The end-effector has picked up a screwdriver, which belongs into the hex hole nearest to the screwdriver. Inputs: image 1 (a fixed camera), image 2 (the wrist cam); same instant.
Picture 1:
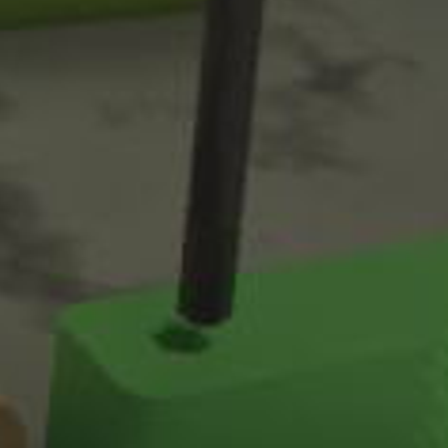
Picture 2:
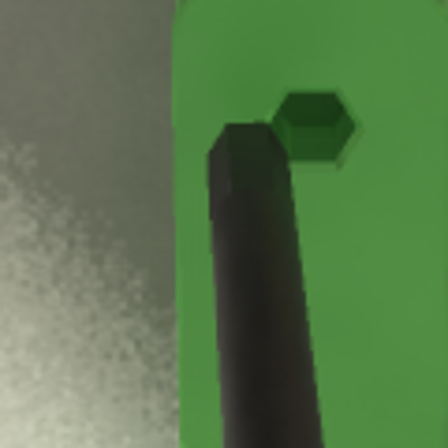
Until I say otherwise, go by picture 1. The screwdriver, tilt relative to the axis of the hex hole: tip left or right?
right
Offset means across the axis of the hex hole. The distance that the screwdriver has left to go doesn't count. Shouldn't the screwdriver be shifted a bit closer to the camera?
No
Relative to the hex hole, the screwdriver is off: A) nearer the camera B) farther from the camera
A
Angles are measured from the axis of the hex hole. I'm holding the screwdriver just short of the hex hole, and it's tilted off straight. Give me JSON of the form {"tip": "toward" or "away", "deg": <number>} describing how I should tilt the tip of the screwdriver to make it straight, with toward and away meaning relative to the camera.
{"tip": "away", "deg": 4}
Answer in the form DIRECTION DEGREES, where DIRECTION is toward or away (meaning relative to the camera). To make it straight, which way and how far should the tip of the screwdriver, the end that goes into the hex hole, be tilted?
away 4
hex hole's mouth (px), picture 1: x=182, y=336
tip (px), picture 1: x=203, y=316
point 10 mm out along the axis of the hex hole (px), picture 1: x=194, y=241
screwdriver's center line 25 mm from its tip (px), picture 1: x=229, y=62
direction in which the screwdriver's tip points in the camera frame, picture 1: [-0.01, 0.87, 0.50]
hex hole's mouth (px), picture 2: x=311, y=130
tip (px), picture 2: x=247, y=152
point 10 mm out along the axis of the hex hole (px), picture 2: x=310, y=199
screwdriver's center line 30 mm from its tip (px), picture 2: x=269, y=404
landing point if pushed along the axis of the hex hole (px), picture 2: x=249, y=123
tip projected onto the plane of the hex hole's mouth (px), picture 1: x=198, y=357
